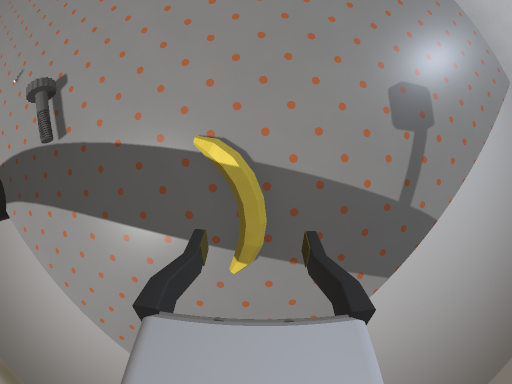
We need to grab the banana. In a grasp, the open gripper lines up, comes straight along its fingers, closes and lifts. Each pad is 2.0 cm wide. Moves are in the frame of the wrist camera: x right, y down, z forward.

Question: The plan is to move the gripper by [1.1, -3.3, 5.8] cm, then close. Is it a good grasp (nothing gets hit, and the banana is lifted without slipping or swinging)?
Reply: Yes

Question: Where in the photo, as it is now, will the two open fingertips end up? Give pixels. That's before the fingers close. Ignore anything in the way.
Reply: [228, 196] and [302, 198]

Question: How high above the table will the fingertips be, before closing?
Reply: 0.9 cm

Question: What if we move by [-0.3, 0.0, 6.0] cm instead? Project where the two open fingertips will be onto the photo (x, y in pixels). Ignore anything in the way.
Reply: [216, 228] and [289, 229]

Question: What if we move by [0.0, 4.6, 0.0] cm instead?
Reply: [209, 292] and [300, 293]

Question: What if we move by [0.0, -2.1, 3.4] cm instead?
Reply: [214, 209] and [296, 211]
